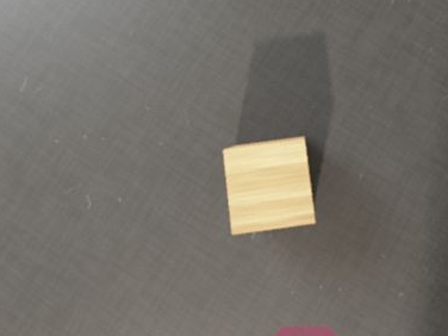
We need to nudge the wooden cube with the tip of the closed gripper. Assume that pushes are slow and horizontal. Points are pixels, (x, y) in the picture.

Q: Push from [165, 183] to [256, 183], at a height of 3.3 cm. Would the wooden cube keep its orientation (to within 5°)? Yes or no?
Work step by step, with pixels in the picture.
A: In the picture, it goes mostly right.
The center of mass is at [271, 181].
The push's line passes through the center of mass.
Pushing right, through the center of mass, slides it with almost no turn.
Answer: Yes
